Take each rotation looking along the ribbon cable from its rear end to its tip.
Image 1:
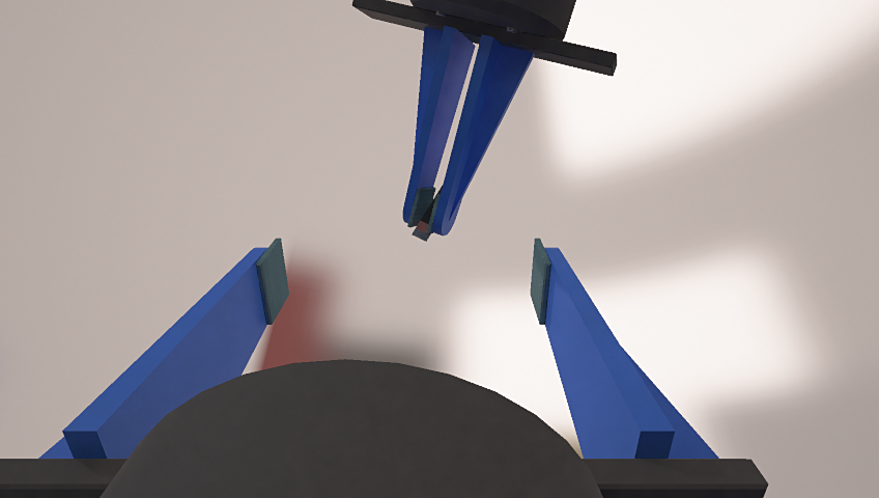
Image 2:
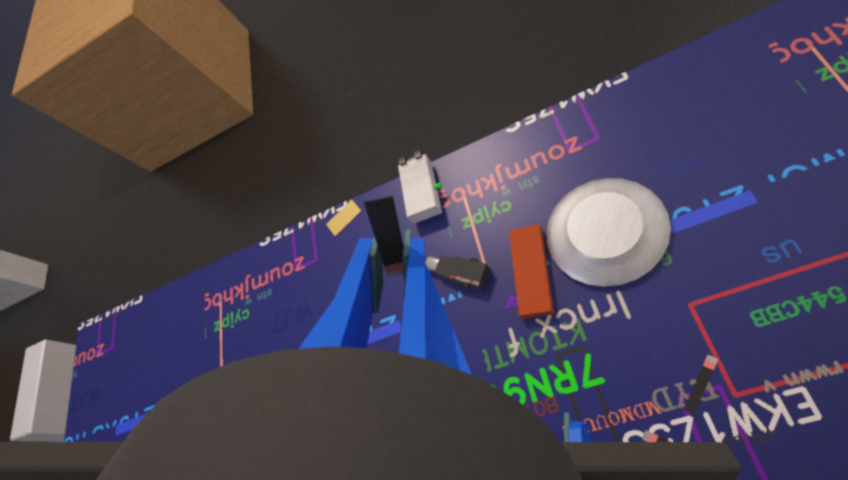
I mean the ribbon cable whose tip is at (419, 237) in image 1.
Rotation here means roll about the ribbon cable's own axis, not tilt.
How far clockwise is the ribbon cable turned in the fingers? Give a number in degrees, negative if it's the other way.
-12
